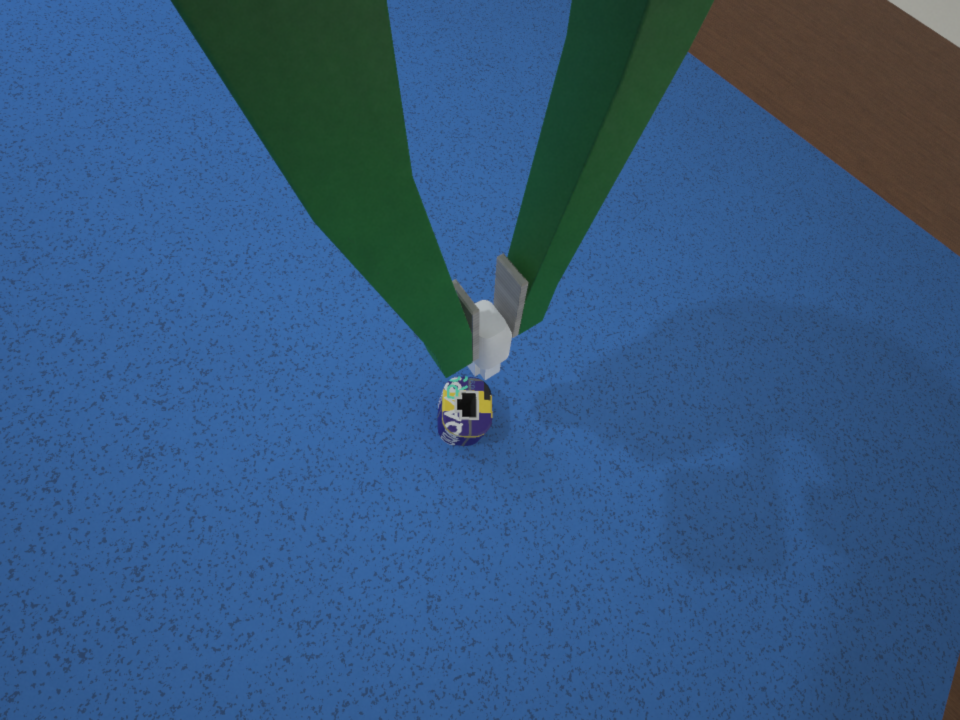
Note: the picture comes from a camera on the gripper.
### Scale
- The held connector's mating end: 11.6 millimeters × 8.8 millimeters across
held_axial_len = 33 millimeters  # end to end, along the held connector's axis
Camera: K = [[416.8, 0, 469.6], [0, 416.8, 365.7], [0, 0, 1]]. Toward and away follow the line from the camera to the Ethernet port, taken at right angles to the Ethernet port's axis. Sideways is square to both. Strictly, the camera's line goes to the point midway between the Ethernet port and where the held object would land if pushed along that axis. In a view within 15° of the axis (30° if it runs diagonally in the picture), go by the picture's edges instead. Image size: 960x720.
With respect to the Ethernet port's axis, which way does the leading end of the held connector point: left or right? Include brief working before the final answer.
Leading end at (483, 364)
30 mm back along its center line: (485, 324)
If it were straight, that would be at (504, 325)
The difference has a component of 17.3 px left
At about 3.24 px/mm, that's 17.3 / 3.24 = 5.3 mm
Its tail end leans asin(5.3 / 30) = 10° that way, so its leading end points right
Final answer: Right
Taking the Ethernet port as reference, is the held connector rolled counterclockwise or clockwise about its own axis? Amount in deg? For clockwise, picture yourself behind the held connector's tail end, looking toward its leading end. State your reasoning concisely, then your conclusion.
Across its leading end, its midline runs from (473, 370) to (493, 358)
Matched to the Ethernet port, that would run from (471, 364) to (495, 364)
So it's rolled about 32° counterclockwise
Final answer: Counterclockwise, 32°
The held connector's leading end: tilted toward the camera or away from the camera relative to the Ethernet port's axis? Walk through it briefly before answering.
Leading end at (483, 364)
30 mm back along its center line: (485, 324)
If it were straight, that would be at (504, 325)
The difference has a component of 8.0 px toward the camera
At about 2.74 px/mm, that's 8.0 / 2.74 = 2.9 mm
Its tail end leans asin(2.9 / 30) = 6° that way, so its leading end points away from the camera
Final answer: Away
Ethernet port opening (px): (469, 404)
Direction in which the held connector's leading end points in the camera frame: [0.01, 0.40, 0.91]
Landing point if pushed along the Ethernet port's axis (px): (462, 401)
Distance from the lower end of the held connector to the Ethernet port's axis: 3.2 mm
